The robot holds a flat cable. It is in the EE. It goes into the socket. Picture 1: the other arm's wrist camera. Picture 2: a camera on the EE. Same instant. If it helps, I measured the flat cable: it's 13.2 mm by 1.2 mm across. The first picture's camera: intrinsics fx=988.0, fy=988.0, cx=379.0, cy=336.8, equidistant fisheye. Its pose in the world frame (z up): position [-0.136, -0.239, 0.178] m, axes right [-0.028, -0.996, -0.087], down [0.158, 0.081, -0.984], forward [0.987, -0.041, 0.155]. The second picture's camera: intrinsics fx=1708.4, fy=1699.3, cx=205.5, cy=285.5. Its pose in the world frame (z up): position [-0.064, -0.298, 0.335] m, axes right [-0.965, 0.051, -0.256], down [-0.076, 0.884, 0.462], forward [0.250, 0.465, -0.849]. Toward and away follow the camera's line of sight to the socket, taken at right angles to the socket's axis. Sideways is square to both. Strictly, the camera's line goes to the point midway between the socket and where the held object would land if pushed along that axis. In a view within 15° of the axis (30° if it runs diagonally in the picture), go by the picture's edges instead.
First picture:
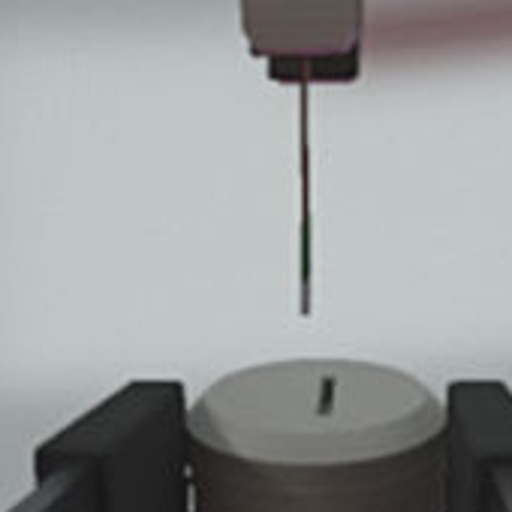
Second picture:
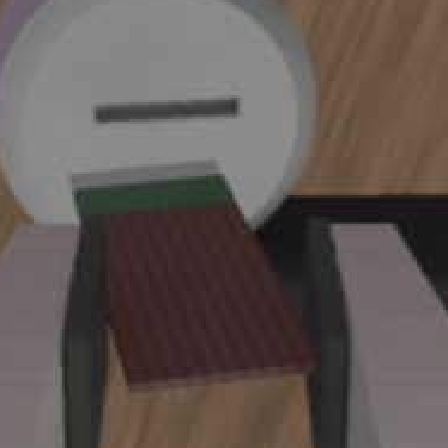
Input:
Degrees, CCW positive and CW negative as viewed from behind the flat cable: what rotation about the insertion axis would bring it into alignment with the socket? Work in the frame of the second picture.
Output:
-3°

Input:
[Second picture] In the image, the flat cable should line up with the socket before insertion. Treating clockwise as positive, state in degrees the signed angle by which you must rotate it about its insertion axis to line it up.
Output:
+3°

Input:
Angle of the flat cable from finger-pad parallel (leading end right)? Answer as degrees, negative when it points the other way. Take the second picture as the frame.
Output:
-10

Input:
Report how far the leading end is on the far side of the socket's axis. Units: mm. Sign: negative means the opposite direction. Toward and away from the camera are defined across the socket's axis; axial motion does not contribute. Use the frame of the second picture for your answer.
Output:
1

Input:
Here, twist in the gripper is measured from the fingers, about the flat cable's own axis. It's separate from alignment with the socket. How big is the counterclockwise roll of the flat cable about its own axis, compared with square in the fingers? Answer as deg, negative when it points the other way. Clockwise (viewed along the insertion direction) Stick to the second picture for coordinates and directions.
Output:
3
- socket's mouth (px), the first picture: (326, 393)
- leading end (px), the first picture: (306, 302)
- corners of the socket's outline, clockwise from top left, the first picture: (322, 375), (336, 375), (331, 414), (316, 414)
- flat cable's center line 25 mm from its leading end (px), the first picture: (304, 93)
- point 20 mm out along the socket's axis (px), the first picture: (324, 227)
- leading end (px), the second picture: (142, 173)
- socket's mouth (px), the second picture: (167, 111)
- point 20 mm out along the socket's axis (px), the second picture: (206, 181)
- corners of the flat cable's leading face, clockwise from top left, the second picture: (68, 174), (214, 159), (215, 171), (69, 186)
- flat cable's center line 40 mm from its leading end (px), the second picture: (221, 363)
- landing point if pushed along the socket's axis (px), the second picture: (126, 138)
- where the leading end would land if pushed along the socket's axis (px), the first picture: (308, 382)
